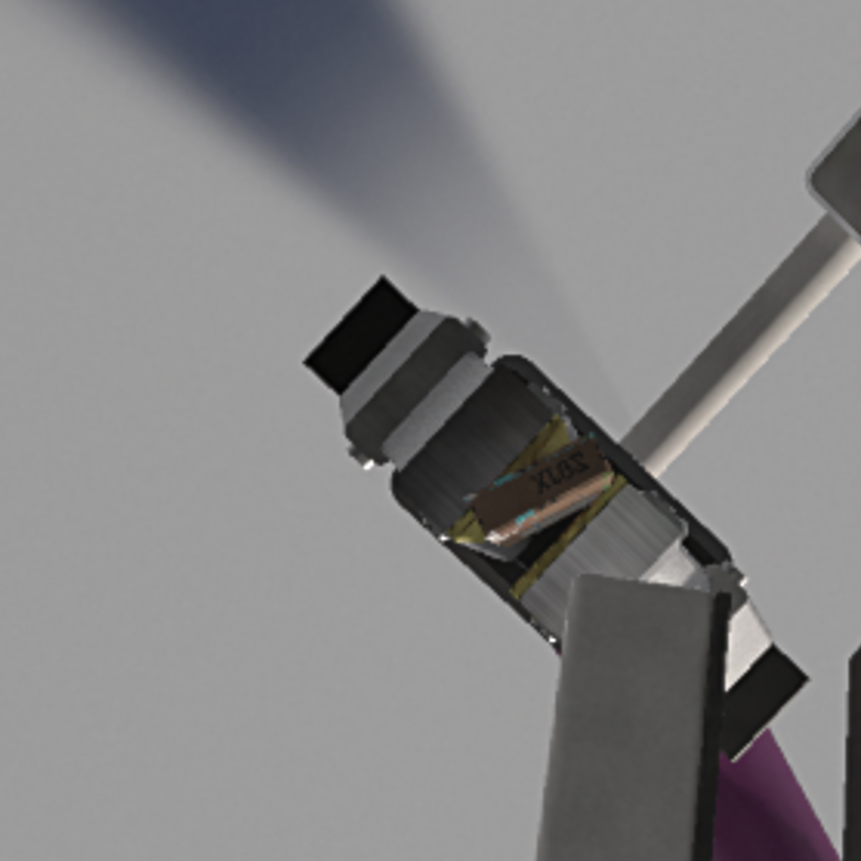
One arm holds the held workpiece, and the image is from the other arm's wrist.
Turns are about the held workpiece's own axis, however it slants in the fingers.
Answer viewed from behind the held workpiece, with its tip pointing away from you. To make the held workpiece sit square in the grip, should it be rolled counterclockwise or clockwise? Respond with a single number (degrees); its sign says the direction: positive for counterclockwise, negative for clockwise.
-19
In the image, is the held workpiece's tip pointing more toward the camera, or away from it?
toward
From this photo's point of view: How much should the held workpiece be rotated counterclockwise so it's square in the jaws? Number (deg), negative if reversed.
19
